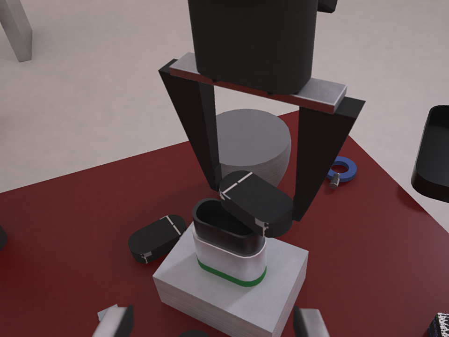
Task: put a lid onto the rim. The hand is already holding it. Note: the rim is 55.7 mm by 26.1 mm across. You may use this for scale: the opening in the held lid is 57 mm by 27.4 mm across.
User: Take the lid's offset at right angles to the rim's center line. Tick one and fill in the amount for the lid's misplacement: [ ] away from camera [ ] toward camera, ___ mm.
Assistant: Away from camera, 5.0 mm

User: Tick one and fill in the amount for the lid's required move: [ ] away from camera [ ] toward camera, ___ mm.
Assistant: Toward camera, 5.0 mm

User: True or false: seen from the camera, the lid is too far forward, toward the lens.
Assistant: False

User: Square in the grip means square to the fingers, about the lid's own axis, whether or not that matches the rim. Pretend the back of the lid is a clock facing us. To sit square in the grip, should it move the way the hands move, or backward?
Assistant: It should move backward, 16.7°.

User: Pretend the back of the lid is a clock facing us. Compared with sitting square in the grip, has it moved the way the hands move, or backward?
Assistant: It has moved the way the hands move, 16.7°.

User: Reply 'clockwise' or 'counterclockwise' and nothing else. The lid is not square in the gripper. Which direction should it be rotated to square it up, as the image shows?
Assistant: counterclockwise

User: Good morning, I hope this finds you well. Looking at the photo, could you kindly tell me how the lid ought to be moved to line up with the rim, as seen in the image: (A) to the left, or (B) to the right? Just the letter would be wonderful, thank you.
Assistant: A

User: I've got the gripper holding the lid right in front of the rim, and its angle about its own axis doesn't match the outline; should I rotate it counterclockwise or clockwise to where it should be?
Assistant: Rotate it 18.6° counterclockwise.

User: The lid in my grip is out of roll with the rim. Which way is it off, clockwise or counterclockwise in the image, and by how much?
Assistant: Clockwise, by 18.6°.
